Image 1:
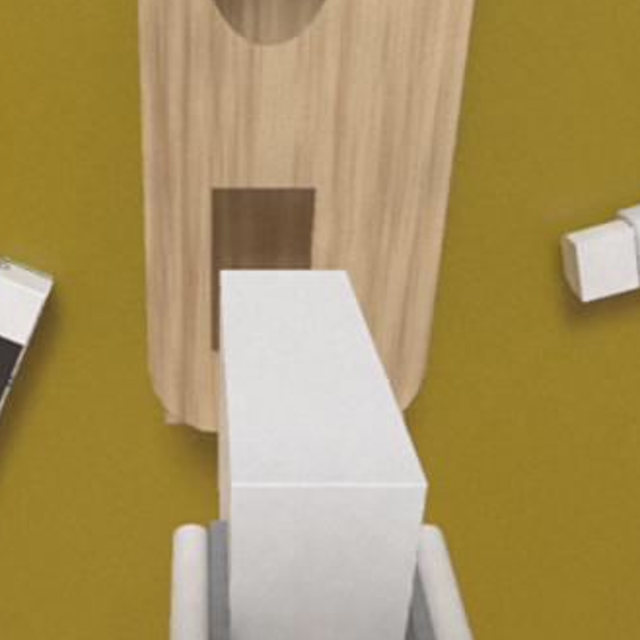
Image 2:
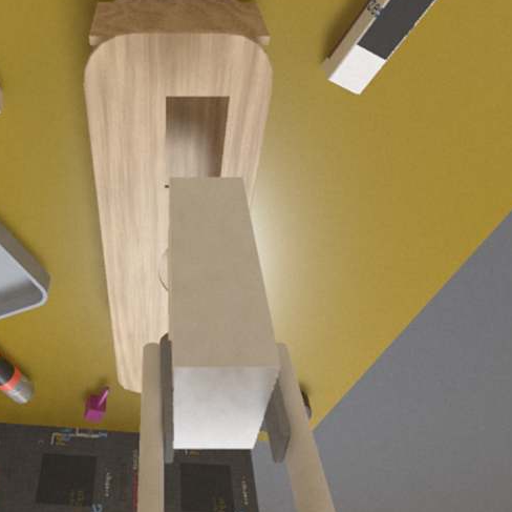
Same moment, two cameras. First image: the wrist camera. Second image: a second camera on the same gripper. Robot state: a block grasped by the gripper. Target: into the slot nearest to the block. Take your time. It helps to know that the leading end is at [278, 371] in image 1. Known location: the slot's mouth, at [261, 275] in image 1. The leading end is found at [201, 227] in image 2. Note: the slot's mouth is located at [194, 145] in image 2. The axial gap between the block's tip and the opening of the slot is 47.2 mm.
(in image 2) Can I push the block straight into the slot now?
Yes. It's lined up and straight, so guide it straight in.
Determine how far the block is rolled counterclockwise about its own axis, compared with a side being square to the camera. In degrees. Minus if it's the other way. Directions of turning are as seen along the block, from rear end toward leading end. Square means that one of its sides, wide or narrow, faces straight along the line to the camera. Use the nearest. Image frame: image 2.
-8
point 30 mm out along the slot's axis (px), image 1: [269, 331]
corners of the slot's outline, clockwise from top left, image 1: [211, 187], [316, 187], [306, 355], [210, 355]
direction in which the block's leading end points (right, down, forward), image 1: [0.00, -0.46, 0.89]
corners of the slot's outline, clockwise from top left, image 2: [165, 96], [229, 96], [219, 187], [164, 187]
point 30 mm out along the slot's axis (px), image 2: [199, 193]
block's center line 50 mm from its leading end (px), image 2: [214, 361]
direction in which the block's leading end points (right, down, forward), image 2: [0.00, -0.72, 0.70]
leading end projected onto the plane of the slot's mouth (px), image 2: [193, 145]
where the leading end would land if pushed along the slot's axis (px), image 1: [262, 275]
